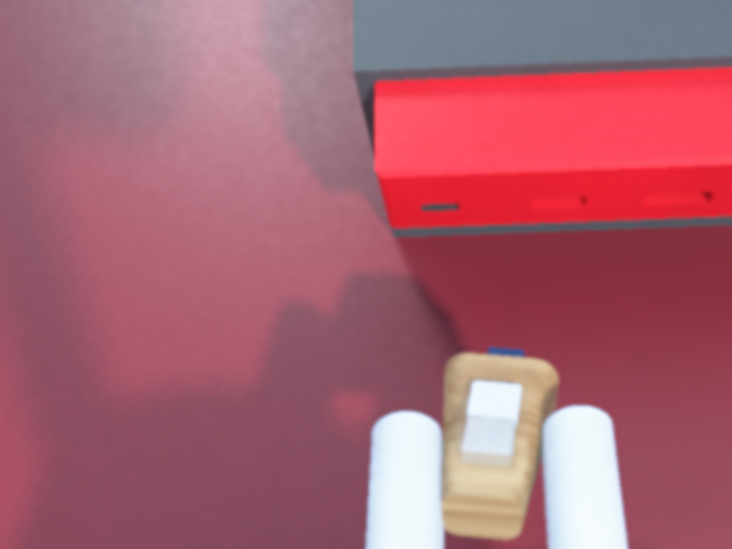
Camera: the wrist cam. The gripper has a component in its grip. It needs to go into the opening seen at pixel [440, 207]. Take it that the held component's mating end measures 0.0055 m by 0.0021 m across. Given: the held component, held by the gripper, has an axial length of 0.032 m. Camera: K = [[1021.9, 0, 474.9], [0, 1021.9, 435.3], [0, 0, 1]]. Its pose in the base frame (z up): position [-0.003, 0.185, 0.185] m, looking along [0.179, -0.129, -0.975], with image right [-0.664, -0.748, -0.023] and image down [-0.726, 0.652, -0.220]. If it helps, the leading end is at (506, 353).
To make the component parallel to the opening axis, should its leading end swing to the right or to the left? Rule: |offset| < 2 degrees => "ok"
left

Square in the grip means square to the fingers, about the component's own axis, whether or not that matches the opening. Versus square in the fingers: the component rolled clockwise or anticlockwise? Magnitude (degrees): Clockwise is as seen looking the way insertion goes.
clockwise, 2 degrees

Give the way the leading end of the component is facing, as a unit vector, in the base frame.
[0.56, -0.64, -0.52]

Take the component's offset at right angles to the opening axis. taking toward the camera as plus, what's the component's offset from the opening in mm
-3.5 mm

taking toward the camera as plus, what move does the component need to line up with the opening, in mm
+3.5 mm

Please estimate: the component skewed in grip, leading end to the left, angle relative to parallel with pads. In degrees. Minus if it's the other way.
-8

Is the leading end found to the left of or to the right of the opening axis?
right

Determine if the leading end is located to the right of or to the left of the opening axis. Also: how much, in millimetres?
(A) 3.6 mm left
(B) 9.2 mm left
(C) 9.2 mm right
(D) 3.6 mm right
C

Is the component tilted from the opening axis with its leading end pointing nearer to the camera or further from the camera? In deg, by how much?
further, 32 degrees

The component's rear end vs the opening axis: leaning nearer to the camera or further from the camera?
nearer

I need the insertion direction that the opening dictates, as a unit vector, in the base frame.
[0.77, -0.64, 0.00]

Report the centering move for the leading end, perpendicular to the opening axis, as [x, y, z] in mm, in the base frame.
[5.9, 7.0, 3.6]

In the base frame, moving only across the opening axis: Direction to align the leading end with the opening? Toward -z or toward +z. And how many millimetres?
+z, 3.6 mm
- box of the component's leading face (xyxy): [488, 346, 525, 360]
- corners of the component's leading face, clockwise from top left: (488, 346), (525, 349), (524, 360), (488, 357)
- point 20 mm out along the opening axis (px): (443, 334)
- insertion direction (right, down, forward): [-0.03, -0.98, 0.22]
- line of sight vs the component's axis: 41 degrees
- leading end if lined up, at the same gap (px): (443, 348)
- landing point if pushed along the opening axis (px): (501, 215)
